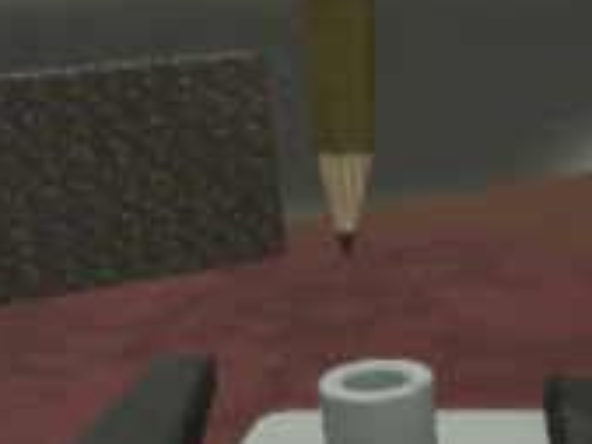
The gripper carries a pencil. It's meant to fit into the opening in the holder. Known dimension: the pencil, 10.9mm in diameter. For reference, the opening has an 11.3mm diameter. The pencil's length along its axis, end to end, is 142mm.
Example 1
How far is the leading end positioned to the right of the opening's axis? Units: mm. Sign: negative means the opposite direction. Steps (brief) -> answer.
Leading end at [346, 255], opening at [375, 378]
Gap along the axis ≈ 20.4 mm
Pushed straight in, it lands at [357, 368]
Its miss has a component of 17.2 px to the left
Scale that way ≈ 5.8 px/mm
Offset = 17.2 / 5.8 = 3.0 mm
Answer: -3.0
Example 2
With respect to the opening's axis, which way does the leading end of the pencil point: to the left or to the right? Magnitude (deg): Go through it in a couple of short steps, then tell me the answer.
Leading end at [346, 255]
30 mm back along its center line: [342, 69]
If it were straight, that would be at [329, 70]
The difference has a component of 12.1 px to the right
At about 6.35 px/mm, that's 12.1 / 6.35 = 1.9 mm
Its top leans asin(1.9 / 30) = 4° that way, so its leading end points to the left
Answer: 4° left
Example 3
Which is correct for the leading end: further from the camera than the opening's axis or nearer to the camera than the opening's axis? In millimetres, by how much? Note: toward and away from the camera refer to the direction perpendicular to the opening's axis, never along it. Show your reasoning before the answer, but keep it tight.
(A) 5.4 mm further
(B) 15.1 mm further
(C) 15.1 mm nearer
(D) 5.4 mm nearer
Leading end at [346, 255], opening at [375, 378]
Gap along the axis ≈ 20.4 mm
Pushed straight in, it lands at [357, 368]
Its miss has a component of 10.9 px further from the camera
Scale that way ≈ 2.0 px/mm
Offset = 10.9 / 2.0 = 5.4 mm
Answer: A
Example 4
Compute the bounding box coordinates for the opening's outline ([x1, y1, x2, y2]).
[342, 366, 408, 390]
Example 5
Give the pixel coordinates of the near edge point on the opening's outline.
[376, 389]
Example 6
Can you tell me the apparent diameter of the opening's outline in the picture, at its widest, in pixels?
66
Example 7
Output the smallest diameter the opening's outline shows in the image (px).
23
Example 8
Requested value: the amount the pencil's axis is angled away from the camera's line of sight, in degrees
76
